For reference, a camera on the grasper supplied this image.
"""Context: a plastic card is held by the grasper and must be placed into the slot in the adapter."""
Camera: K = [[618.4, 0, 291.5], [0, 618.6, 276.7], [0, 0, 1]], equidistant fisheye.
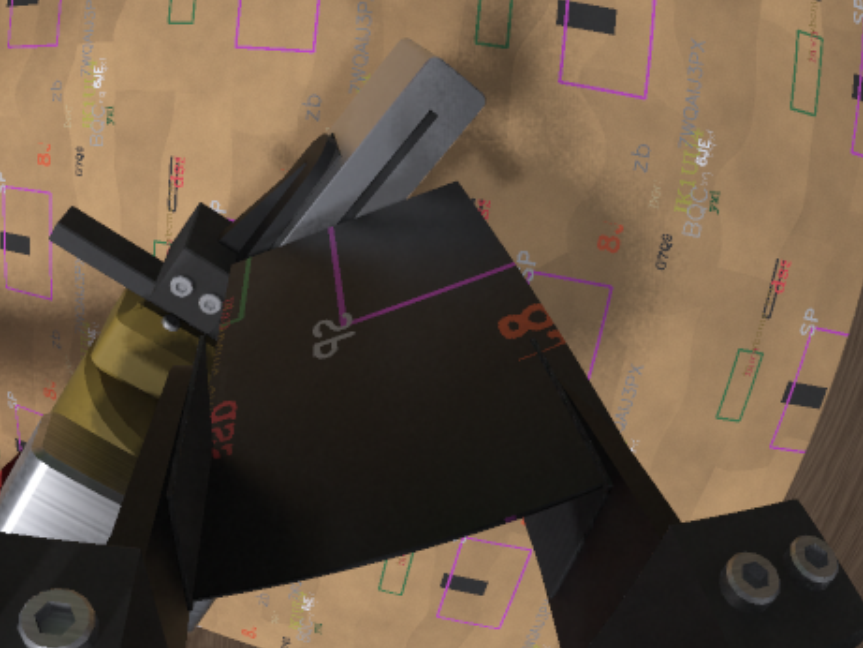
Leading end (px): (343, 224)
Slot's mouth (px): (354, 210)
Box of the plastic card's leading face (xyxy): [236, 182, 452, 265]
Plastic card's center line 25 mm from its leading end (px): (353, 278)
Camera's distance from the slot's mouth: 13.7 cm
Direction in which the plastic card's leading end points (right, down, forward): [0.00, -0.48, 0.88]
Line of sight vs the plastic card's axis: 24°
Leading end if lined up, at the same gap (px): (355, 212)
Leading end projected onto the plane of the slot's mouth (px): (342, 222)
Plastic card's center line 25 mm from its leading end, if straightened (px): (353, 278)
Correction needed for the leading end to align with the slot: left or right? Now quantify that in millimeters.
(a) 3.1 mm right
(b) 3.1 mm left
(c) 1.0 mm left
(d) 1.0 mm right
a
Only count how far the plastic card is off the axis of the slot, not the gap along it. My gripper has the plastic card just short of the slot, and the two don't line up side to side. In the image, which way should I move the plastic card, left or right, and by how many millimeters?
Right, 3.1 mm
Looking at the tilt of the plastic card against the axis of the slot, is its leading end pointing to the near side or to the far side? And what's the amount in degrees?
0°
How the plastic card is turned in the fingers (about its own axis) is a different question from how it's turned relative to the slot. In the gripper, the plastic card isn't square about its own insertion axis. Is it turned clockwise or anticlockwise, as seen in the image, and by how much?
anticlockwise, 24°
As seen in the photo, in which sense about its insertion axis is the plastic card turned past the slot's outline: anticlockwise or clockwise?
clockwise
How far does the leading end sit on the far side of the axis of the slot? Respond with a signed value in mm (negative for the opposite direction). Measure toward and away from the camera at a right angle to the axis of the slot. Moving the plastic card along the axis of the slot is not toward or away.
+2.3
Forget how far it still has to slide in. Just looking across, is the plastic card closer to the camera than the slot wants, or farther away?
farther away
